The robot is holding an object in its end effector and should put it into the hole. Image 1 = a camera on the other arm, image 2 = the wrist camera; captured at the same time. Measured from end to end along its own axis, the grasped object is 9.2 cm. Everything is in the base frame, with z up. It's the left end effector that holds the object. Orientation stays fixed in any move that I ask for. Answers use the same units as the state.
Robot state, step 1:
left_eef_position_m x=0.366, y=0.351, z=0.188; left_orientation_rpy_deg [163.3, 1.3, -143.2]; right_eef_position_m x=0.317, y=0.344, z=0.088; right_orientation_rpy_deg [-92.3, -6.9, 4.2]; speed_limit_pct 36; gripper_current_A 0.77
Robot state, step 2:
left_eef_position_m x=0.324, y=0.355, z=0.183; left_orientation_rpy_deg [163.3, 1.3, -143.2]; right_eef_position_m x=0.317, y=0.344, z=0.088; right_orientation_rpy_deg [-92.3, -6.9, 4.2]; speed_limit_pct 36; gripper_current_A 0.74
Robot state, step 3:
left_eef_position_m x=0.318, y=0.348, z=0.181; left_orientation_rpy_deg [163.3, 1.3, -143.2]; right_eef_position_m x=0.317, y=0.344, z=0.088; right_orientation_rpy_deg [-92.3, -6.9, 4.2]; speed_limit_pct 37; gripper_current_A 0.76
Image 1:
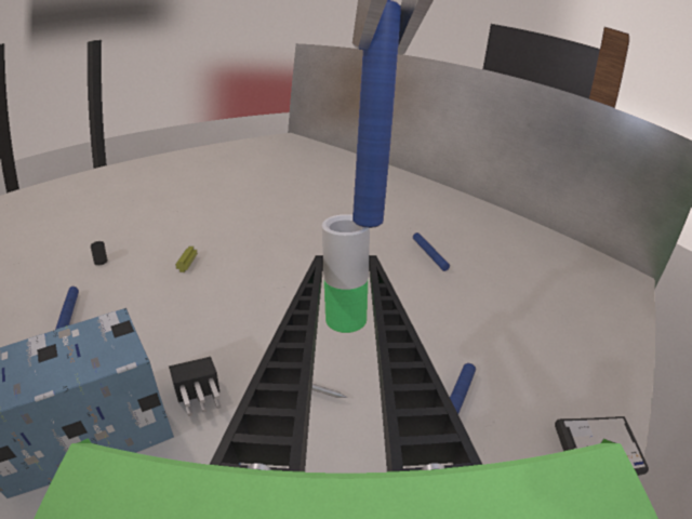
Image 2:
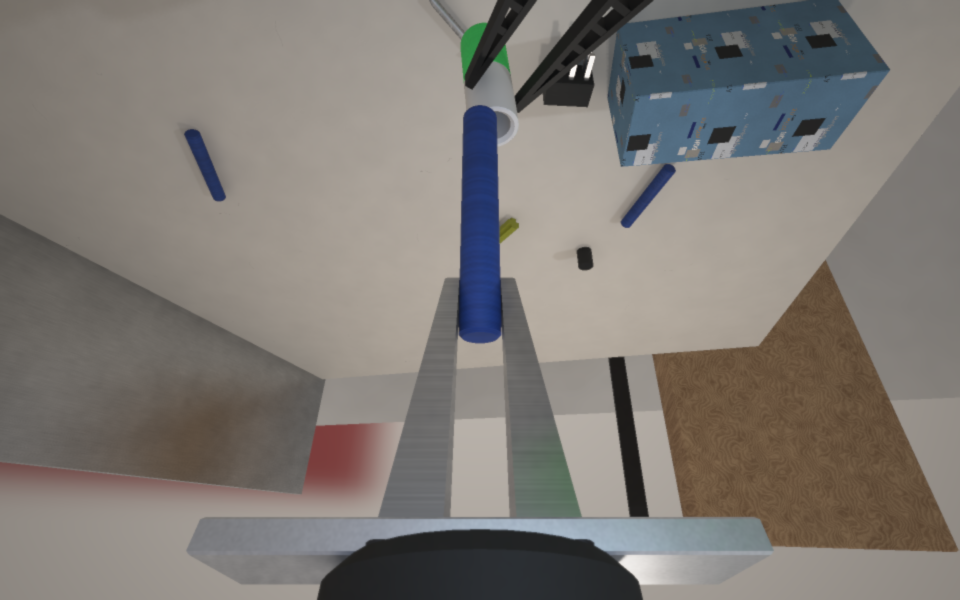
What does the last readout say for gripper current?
0.76 A
